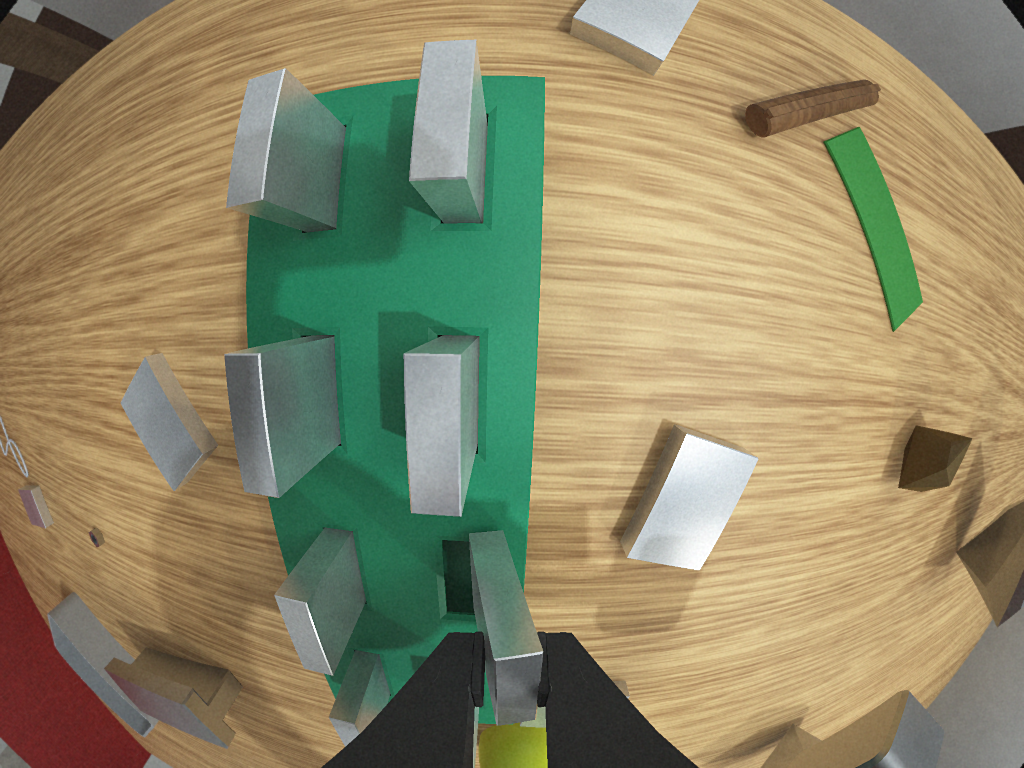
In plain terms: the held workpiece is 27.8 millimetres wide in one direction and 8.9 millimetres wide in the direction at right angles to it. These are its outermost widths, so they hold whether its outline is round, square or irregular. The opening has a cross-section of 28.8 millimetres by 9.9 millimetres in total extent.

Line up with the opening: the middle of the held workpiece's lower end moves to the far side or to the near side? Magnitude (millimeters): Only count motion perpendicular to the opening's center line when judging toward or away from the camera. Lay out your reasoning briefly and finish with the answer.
Leading end at (487,571), opening at (460,582)
Gap along the axis ≈ 1.5 mm
Pushed straight in, it lands at (487,567)
Its miss has a component of 18.1 px to the near side
Scale that way ≈ 2.63 px/mm
Offset = 18.1 / 2.63 = 6.9 mm
Answer: Far side, 6.9 mm

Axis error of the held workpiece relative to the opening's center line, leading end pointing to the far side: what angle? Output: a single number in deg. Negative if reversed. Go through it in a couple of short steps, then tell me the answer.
If it were straight, the held workpiece would be seen about 39° from end-on
It's seen about 41° from end-on
Its tail end leans 41 - 39 = 2° to the far side, so its leading end points to the near side
Answer: -2

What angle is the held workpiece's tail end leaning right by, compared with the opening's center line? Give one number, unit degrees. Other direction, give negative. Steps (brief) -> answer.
Leading end at (487,571)
30 mm back along its center line: (507,654)
If it were straight, that would be at (480,652)
The difference has a component of 27.0 px right
At about 4.62 px/mm, that's 27.0 / 4.62 = 5.8 mm
Its tail end leans asin(5.8 / 30) = 11° that way, so its leading end points left
Answer: 11
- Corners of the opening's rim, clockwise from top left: (441,541), (477,543), (478,617), (446,615)
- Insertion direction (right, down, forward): [0.00, -0.23, 0.97]
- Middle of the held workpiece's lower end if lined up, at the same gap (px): (460,585)
